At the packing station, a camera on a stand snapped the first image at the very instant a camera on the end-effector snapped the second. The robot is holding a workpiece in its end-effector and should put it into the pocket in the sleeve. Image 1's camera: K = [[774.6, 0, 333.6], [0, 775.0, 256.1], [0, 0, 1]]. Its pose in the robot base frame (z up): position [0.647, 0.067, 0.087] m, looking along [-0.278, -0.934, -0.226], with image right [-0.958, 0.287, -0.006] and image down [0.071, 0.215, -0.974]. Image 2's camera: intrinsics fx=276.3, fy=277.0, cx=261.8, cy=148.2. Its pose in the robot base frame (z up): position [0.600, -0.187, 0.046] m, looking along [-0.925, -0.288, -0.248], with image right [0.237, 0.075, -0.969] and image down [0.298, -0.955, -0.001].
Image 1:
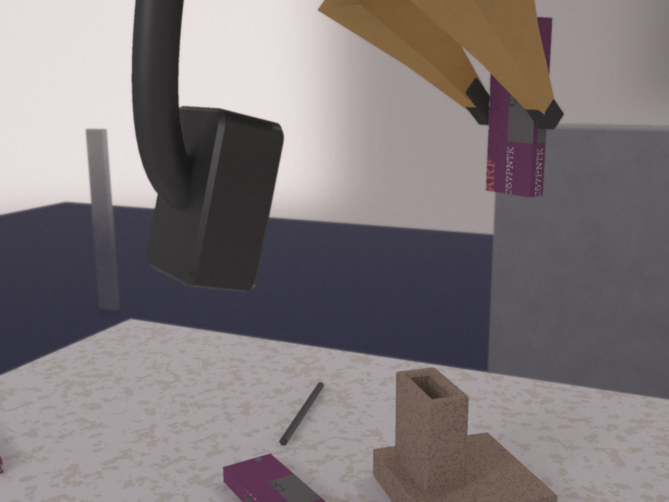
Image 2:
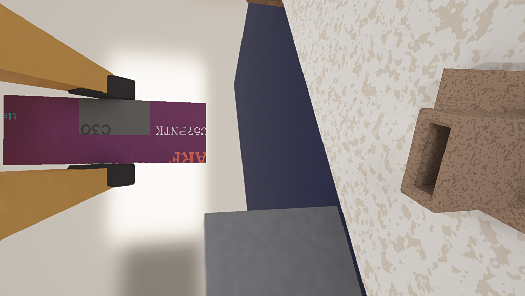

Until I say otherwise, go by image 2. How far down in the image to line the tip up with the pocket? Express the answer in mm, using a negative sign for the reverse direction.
9.7

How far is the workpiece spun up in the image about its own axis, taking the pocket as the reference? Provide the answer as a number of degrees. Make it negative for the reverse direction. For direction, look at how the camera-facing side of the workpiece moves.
18

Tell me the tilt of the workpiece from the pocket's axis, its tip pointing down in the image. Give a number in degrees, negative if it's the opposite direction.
0

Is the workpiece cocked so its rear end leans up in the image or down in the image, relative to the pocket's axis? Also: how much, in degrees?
0 degrees

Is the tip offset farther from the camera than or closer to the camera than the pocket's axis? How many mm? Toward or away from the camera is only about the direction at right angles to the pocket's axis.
farther, 33.8 mm
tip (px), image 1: (513, 193)
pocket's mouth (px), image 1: (430, 384)
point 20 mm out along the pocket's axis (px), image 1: (432, 339)
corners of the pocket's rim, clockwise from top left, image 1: (409, 374), (428, 372), (454, 394), (433, 397)
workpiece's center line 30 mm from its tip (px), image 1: (517, 119)
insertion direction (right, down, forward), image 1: [0.01, 0.97, 0.23]
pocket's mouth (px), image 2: (427, 159)
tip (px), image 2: (205, 133)
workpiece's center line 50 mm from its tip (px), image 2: (69, 131)
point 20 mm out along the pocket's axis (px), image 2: (381, 159)
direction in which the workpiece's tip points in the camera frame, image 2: [0.97, 0.00, 0.25]
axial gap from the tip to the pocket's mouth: 79.5 mm
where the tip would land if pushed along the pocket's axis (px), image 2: (370, 135)
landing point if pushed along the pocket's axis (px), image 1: (505, 374)
